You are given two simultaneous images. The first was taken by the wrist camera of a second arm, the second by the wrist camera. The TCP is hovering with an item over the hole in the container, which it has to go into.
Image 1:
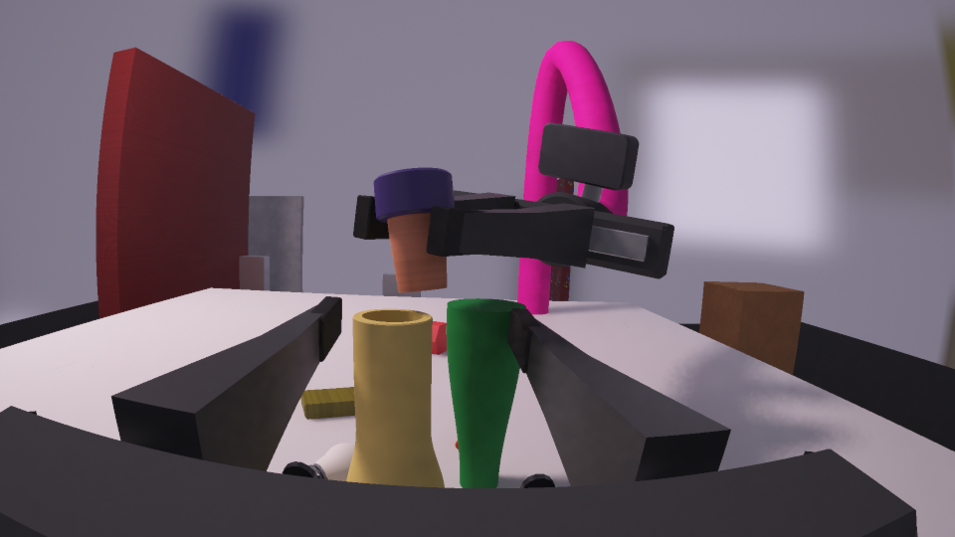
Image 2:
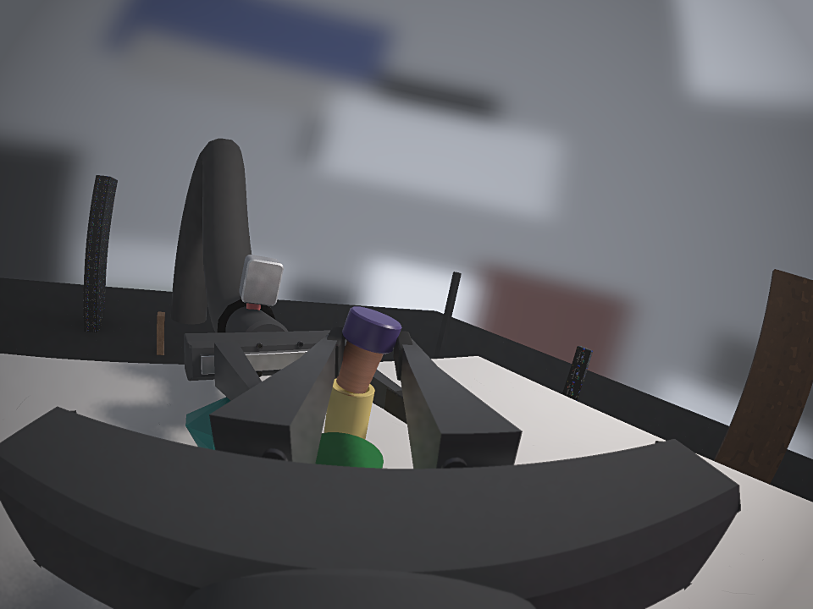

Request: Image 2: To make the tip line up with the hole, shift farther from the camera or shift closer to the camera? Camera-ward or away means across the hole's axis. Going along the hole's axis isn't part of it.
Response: Farther

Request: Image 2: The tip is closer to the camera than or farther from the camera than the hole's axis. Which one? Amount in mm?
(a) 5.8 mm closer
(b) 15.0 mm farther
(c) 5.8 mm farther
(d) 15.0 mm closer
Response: d

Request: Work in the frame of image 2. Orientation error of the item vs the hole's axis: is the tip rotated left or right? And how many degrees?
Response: 9 degrees left

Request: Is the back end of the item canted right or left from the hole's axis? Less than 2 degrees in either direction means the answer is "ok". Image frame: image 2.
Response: Right
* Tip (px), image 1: [422, 290]
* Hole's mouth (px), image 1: [392, 315]
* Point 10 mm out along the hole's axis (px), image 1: [393, 284]
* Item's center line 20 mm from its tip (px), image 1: [417, 232]
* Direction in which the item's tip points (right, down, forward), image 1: [0.10, 1.00, 0.00]
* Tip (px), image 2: [351, 385]
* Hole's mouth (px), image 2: [352, 386]
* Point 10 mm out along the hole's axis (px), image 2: [355, 370]
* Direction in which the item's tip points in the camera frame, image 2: [-0.36, 0.92, 0.13]
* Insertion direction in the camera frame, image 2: [-0.20, 0.97, 0.15]
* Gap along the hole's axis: 7.0 mm
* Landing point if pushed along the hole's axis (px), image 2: [349, 396]
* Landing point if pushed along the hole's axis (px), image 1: [422, 310]
